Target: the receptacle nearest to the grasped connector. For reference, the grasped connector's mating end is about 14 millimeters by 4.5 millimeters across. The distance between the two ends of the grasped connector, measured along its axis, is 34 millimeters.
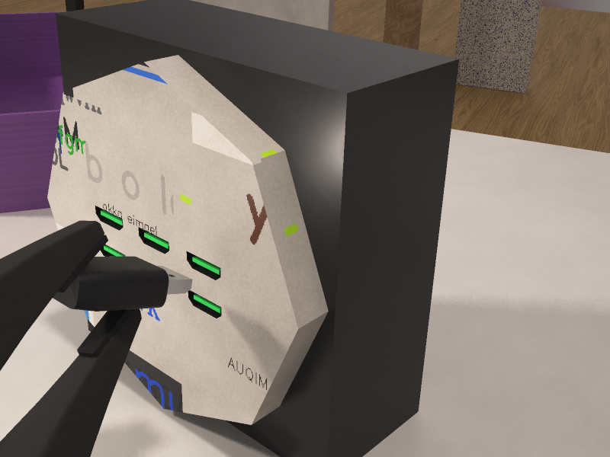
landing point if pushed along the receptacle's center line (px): (205, 267)
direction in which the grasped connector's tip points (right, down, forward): [0.70, 0.02, 0.71]
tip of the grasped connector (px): (176, 280)
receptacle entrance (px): (203, 266)
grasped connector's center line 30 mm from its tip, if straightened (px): (81, 323)
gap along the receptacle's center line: 10.3 mm
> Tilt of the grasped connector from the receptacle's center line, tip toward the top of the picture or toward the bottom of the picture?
down
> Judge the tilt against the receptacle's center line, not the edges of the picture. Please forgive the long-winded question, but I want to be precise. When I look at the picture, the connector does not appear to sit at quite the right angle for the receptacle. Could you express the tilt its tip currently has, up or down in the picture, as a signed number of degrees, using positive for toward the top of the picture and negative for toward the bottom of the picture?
-18°
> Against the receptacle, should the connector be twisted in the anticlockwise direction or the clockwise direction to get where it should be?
clockwise
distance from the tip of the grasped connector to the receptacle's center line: 0.7 mm
